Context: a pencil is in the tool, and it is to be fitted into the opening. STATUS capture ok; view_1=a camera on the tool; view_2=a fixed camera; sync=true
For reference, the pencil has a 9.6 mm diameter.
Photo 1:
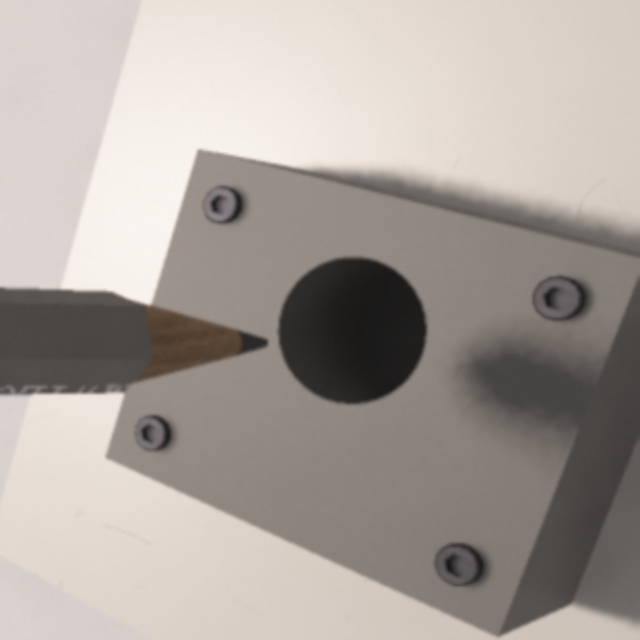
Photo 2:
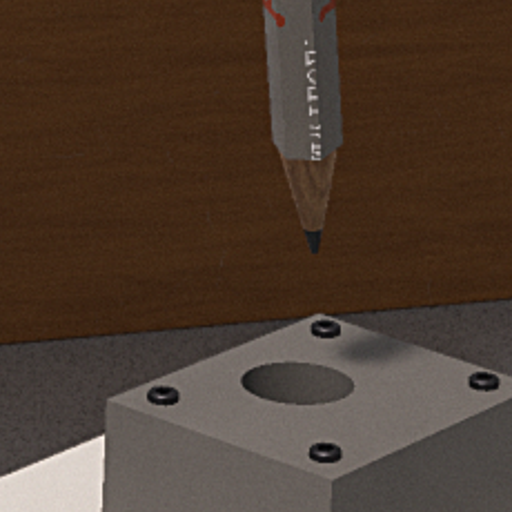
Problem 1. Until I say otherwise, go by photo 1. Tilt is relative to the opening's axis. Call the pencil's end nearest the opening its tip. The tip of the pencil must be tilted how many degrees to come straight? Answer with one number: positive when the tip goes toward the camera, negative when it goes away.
-17°

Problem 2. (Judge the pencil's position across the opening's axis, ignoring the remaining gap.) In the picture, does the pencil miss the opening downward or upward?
It misses downward in the picture.
